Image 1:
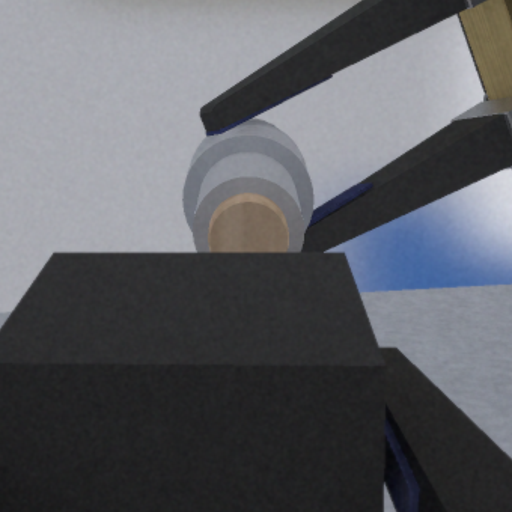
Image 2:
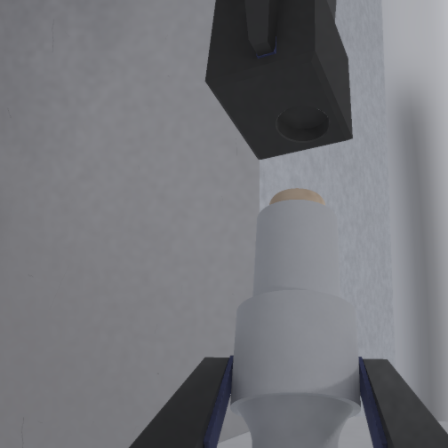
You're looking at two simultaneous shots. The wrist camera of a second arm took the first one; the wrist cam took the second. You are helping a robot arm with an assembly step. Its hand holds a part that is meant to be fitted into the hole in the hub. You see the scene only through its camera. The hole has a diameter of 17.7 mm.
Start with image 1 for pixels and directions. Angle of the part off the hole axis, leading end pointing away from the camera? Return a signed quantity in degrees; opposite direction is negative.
0
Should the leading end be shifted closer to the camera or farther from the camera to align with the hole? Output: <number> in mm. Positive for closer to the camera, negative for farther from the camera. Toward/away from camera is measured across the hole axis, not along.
-5.1
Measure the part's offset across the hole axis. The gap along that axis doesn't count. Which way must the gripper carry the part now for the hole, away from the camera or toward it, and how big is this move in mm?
Away from the camera, 5.1 mm.
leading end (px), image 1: (248, 239)
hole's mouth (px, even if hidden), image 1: (157, 336)
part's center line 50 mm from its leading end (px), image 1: (247, 183)
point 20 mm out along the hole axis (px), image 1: (167, 292)
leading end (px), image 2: (297, 203)
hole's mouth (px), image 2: (302, 125)
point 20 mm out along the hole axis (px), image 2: (302, 172)
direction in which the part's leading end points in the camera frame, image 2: [0.01, -0.85, 0.53]
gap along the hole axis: 41.1 mm
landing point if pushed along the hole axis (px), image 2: (298, 95)
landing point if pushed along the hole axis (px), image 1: (249, 315)
